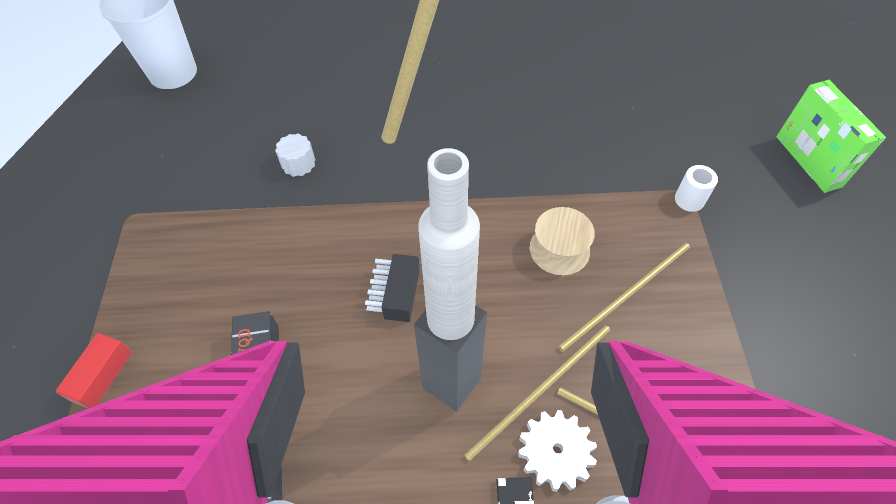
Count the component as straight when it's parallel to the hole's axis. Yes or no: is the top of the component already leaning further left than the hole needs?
no

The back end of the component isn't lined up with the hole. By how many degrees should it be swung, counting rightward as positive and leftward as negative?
-16°

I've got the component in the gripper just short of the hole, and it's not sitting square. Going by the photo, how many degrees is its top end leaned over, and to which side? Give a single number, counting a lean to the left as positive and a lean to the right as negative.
-16°

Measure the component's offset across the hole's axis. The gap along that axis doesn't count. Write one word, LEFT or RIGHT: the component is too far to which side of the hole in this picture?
LEFT

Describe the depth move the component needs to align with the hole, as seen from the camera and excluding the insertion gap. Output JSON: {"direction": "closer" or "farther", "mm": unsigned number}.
{"direction": "closer", "mm": 4}

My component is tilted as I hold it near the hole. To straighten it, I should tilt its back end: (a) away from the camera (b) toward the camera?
a

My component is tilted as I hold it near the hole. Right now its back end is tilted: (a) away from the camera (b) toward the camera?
b

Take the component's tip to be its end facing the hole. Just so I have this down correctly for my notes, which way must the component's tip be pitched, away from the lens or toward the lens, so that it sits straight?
Toward
